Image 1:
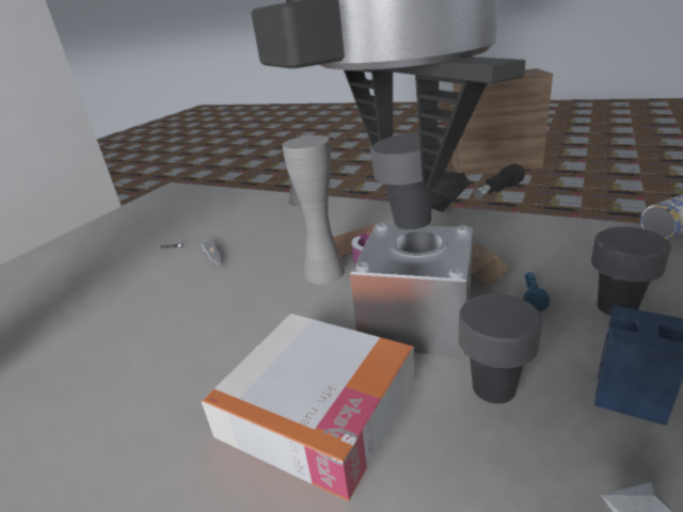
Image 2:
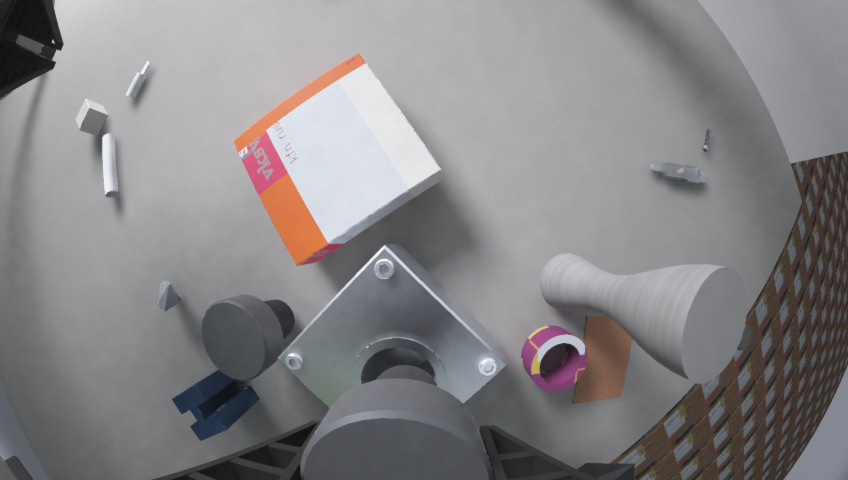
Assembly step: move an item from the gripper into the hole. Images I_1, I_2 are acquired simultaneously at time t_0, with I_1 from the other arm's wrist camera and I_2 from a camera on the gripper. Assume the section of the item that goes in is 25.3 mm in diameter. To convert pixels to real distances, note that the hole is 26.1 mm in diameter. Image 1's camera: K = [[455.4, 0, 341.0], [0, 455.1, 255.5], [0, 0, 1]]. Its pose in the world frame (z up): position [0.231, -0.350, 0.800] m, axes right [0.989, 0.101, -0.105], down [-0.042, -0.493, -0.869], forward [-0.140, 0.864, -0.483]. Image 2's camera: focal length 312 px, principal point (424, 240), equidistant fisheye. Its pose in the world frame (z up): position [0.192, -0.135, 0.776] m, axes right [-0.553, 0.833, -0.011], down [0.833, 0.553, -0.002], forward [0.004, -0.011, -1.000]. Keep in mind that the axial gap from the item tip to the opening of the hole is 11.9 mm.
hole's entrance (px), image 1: (418, 241)
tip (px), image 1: (412, 221)
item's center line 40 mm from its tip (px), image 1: (405, 152)
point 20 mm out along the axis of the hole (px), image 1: (417, 209)
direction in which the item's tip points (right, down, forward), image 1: [0.17, 0.86, 0.49]
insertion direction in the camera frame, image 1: [0.11, 0.87, 0.48]
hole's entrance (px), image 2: (398, 382)
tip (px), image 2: (405, 395)
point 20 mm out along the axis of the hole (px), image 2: (392, 411)
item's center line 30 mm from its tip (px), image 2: (399, 449)
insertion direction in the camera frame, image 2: [0.01, 0.00, 1.00]
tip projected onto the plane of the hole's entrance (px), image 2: (408, 379)
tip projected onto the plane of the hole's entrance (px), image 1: (413, 240)
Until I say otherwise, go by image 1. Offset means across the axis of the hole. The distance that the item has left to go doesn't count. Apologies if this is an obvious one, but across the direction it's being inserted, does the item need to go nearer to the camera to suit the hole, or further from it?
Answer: nearer
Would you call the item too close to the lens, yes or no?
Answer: No
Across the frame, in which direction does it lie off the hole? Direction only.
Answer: left
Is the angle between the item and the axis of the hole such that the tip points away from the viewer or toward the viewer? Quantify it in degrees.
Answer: away, 1°
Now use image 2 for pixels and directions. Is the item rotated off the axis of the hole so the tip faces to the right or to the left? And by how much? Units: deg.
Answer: left, 1°
